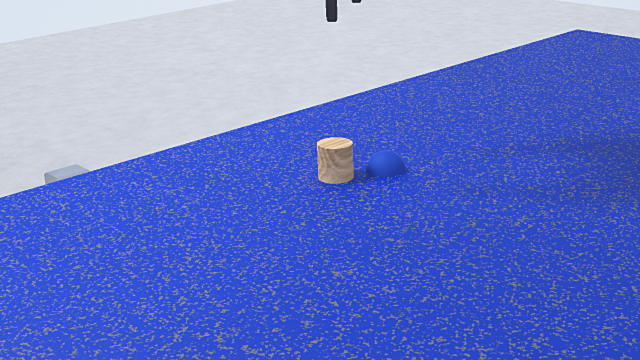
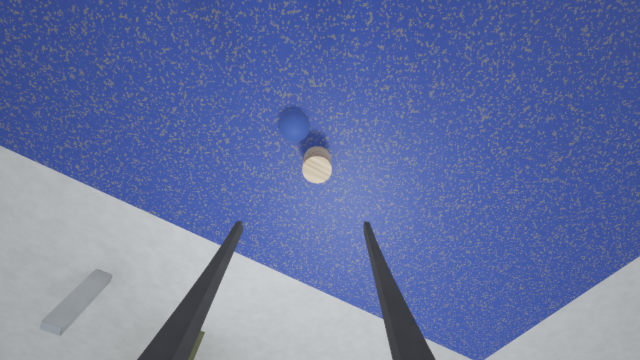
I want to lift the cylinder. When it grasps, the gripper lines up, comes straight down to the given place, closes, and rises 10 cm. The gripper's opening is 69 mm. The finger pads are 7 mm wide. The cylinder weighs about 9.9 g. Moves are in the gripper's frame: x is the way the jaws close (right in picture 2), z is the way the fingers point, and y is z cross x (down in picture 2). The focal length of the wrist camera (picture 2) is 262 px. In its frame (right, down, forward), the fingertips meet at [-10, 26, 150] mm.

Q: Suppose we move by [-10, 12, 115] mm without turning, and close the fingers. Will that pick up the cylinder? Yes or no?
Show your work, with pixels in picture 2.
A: Open fingertips: [265, 166] and [335, 166]
Their height above the table: 13 mm
Way in: clear.
The fingers overlap it by 15 mm from their tips.
Width at the pads: 26 mm
Once gripped, the pads press on it head-on.
Weight: about 9.9 g
Center of mass: [317, 164], 3 mm horizontally from the middle of where it's gripped
The pads can hold that.
Answer: Yes
